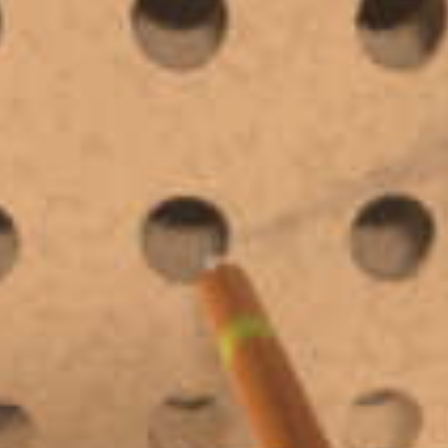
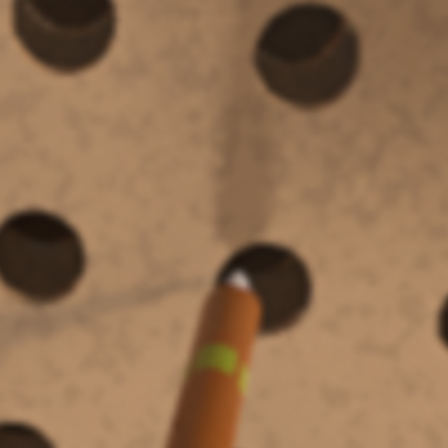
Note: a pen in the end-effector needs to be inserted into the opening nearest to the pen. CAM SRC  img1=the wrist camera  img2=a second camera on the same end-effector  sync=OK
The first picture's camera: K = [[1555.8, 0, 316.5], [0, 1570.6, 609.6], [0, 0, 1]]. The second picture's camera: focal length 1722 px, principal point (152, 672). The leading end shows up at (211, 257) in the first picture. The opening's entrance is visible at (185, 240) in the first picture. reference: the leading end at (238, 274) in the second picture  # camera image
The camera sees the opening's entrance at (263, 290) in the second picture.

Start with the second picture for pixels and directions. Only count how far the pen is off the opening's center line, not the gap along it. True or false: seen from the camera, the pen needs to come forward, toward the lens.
False
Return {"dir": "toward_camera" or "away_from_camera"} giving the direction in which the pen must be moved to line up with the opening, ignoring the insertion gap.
{"dir": "away_from_camera"}
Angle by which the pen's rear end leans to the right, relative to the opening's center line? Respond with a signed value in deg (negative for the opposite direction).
-7
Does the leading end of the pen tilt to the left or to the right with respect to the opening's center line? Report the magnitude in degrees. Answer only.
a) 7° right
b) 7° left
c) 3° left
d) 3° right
a
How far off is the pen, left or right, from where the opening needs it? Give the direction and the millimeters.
3.0 mm left
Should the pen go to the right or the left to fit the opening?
It should go to the right.
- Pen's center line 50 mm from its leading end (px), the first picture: (271, 391)
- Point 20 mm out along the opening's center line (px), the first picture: (188, 290)
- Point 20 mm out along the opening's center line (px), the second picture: (271, 346)
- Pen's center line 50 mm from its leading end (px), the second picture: (202, 431)
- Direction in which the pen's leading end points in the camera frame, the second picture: [0.12, -0.55, 0.83]
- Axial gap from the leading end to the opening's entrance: 1.3 mm
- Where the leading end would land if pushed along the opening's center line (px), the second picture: (238, 271)
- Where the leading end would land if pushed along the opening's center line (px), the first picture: (211, 254)
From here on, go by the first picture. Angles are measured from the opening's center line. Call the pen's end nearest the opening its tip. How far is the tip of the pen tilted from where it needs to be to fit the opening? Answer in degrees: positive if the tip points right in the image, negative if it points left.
-7°
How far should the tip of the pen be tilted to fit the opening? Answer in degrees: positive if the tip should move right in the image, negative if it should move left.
+7°
